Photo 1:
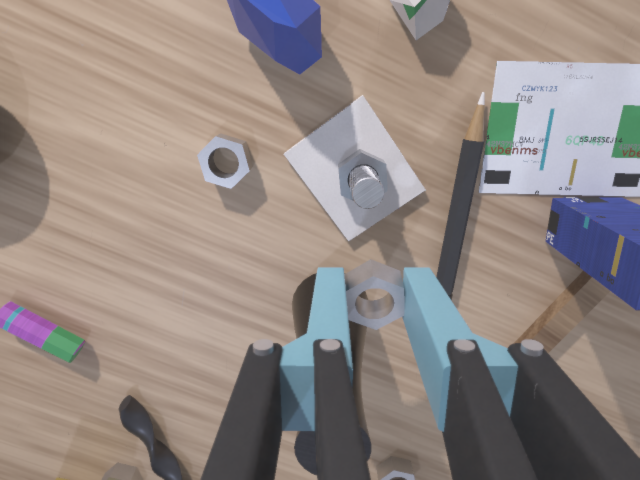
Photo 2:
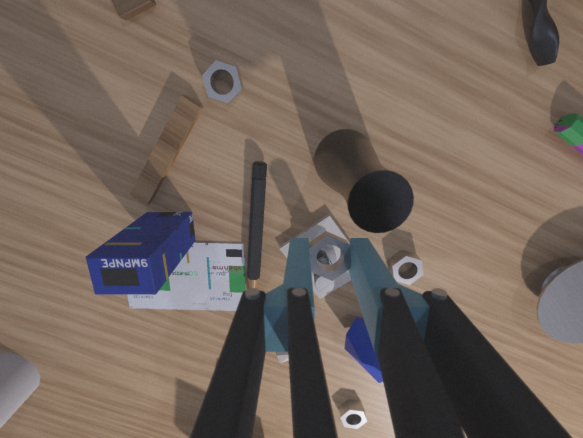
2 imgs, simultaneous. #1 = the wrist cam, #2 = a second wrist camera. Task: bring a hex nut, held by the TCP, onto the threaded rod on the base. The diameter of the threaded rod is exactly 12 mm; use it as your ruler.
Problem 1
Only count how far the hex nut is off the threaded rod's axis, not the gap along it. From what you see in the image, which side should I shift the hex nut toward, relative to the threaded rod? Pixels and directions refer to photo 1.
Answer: The right
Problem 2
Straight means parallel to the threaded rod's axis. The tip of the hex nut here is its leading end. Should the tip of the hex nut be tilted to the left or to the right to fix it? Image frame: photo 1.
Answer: The tip should be tilted to the left.
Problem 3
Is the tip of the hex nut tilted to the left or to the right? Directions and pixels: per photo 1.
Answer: The tip is tilted to the right.
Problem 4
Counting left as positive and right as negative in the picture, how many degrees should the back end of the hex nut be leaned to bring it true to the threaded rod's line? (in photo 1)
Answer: -4°
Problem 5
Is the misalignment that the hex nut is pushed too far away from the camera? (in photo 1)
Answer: Yes
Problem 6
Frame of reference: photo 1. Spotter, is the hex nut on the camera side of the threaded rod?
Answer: No
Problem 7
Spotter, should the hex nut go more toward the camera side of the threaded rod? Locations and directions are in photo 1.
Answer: Yes
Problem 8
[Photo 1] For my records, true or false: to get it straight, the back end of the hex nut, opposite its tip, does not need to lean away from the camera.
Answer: True
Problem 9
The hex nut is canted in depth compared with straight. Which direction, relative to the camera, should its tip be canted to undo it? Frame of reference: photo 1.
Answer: Away from the camera
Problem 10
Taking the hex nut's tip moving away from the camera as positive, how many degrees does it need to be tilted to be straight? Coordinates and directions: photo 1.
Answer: 10°
